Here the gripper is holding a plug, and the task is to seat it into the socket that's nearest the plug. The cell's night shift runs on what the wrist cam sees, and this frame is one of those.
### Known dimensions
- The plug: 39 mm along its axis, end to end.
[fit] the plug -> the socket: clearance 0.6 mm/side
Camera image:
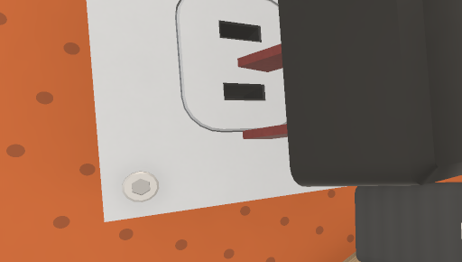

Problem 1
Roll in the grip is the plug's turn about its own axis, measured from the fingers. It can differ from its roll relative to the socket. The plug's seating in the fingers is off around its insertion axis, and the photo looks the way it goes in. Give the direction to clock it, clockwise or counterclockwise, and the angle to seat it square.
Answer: clockwise, 5°
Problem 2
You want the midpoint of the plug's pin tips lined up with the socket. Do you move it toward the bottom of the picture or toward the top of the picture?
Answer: Up
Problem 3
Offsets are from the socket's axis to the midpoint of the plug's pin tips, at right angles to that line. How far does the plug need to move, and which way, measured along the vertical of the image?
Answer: 9.6 mm toward the top
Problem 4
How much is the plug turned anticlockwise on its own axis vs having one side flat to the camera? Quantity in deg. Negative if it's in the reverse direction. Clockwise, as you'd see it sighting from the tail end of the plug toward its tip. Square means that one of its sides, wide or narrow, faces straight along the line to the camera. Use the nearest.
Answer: -15
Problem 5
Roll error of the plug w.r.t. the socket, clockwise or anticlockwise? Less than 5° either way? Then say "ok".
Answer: ok
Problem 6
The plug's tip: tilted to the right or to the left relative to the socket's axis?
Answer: Left
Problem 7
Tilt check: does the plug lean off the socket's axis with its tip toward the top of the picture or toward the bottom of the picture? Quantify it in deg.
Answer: 4° down
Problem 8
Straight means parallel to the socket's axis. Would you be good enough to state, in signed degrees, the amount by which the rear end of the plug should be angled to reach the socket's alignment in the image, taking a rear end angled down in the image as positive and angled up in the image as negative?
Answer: +4°
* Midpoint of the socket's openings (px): (242,61)
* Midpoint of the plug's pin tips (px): (254,100)
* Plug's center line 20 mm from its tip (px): (337,81)
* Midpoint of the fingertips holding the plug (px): (371,75)
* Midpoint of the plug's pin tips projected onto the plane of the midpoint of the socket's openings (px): (238,107)
